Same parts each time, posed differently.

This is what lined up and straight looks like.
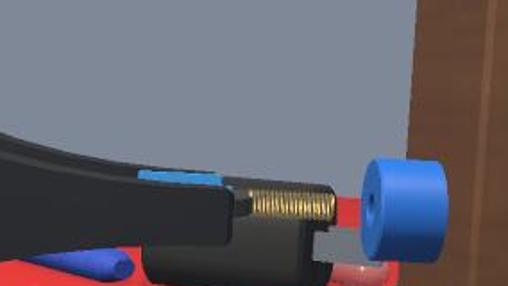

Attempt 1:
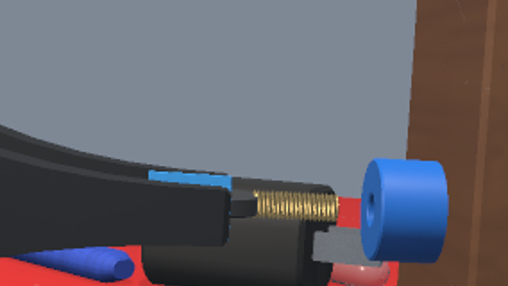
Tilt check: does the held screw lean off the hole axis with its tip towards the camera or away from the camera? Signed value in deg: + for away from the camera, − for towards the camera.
0
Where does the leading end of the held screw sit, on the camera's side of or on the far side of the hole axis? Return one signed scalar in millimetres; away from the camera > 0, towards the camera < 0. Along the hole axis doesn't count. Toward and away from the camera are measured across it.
0.0
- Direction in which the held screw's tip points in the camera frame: [0.99, 0.06, 0.11]

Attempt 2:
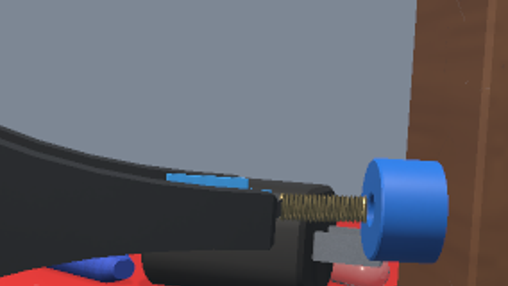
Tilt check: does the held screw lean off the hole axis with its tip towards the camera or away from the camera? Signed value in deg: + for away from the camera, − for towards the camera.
-17
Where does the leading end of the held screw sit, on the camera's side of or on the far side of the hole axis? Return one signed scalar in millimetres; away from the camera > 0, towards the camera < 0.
-5.2
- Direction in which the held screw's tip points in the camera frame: [0.98, 0.02, -0.19]

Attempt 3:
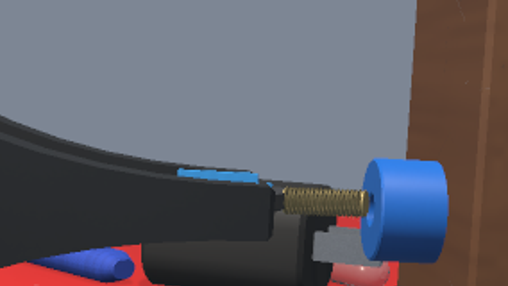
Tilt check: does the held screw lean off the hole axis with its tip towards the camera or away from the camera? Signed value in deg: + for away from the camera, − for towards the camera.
-26
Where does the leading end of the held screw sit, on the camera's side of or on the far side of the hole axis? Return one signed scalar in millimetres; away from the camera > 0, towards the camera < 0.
-2.6
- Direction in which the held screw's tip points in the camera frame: [0.94, 0.02, -0.34]

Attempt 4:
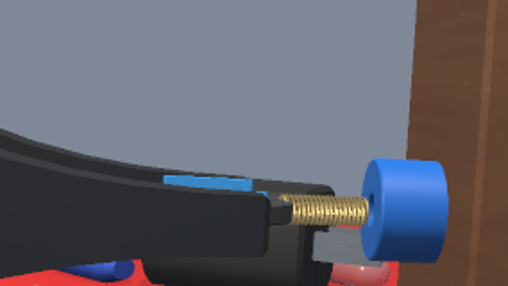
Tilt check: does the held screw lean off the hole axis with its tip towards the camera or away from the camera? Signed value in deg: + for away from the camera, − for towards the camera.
11
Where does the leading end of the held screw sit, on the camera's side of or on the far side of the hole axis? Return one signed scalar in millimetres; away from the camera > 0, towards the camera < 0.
-8.3
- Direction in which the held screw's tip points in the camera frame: [0.95, 0.05, 0.30]
